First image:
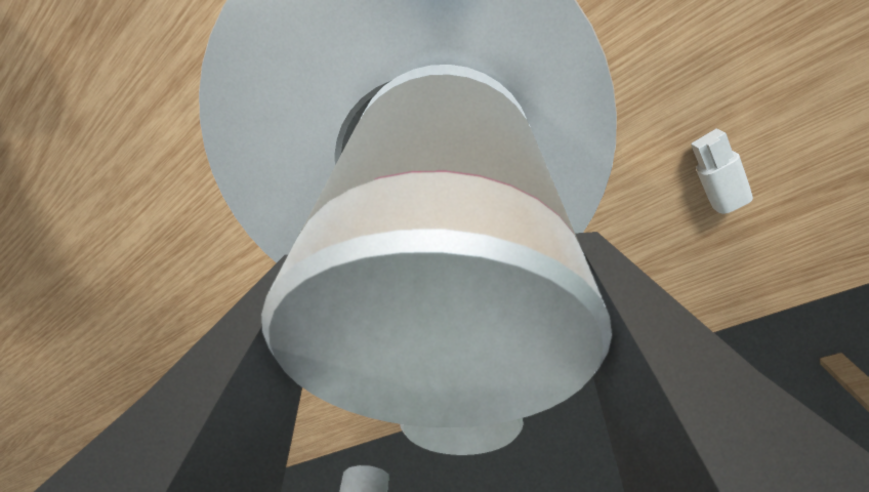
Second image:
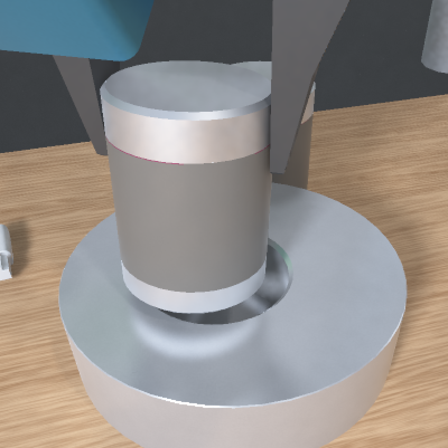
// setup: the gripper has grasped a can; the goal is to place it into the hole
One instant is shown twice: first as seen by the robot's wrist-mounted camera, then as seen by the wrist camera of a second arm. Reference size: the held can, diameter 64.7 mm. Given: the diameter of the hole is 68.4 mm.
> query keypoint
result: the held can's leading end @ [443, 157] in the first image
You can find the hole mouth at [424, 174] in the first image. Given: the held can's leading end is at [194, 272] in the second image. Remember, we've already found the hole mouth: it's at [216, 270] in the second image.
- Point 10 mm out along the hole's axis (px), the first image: [423, 185]
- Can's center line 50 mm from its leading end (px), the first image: [438, 246]
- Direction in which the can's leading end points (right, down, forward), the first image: [0.04, -0.67, 0.74]
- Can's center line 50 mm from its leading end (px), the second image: [192, 170]
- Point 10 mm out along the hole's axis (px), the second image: [215, 253]
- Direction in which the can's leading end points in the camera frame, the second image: [-0.04, 0.79, 0.62]
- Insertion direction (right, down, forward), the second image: [0.00, 0.73, 0.68]
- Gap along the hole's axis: 4 mm
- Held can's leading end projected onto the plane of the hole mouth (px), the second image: [195, 278]
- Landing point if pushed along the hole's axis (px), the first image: [443, 153]
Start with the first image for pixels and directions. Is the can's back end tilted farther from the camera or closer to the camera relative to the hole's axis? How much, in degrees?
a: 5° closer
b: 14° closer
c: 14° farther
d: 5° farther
d
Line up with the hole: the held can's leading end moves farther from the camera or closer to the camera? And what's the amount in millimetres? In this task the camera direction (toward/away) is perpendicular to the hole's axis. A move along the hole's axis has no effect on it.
Farther, 9 mm
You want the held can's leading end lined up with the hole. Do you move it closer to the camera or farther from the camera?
Farther
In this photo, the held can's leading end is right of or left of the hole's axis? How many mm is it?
Right, 7 mm
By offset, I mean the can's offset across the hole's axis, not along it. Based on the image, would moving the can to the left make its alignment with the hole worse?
No
